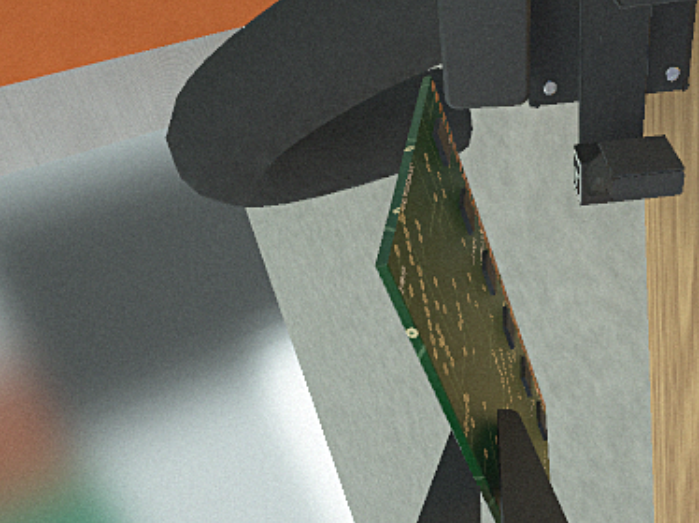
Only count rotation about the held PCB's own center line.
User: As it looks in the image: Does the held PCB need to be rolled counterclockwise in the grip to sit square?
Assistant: No

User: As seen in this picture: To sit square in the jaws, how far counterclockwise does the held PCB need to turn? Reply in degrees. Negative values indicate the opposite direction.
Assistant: -18

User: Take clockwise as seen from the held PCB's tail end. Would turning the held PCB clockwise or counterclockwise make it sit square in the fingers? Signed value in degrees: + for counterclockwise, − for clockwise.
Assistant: -18

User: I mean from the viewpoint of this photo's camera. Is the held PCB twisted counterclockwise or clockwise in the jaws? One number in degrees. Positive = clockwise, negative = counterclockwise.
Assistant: -18
